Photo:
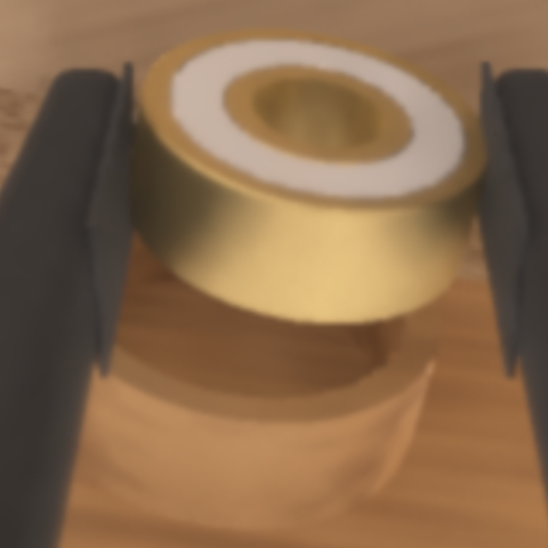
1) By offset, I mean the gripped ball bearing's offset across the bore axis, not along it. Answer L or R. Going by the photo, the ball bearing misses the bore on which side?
R
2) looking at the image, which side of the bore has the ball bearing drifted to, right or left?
right
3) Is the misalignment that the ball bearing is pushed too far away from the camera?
No
